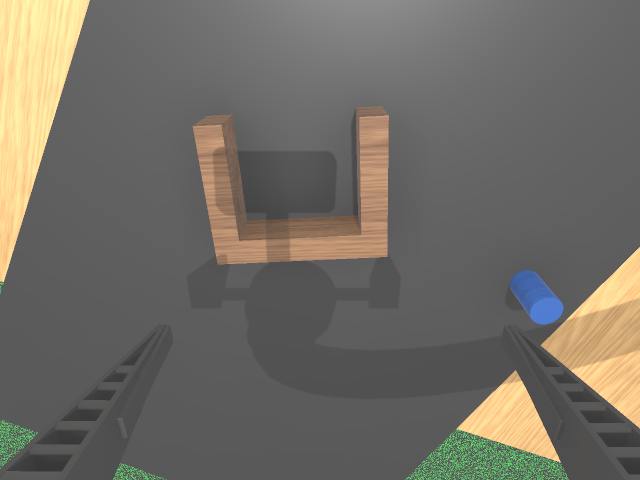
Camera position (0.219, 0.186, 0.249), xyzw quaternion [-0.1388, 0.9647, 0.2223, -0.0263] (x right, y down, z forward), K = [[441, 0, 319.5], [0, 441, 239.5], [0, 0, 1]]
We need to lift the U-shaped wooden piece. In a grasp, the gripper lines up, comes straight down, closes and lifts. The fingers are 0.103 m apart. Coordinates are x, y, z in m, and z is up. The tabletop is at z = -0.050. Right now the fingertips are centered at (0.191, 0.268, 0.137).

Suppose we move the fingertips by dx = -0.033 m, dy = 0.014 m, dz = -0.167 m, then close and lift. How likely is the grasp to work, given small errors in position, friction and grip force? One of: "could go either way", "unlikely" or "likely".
likely

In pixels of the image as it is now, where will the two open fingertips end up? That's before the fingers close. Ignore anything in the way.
(294, 204) and (447, 204)

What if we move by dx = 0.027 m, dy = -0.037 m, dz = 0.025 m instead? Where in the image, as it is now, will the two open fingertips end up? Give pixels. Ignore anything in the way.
(39, 244) and (508, 243)

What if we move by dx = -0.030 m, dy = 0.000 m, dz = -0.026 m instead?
(273, 307) and (549, 307)

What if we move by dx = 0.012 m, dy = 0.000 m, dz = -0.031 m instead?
(165, 274) and (442, 274)

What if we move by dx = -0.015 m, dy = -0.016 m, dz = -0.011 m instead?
(236, 284) and (555, 284)

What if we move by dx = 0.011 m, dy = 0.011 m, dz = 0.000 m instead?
(132, 350) and (454, 351)
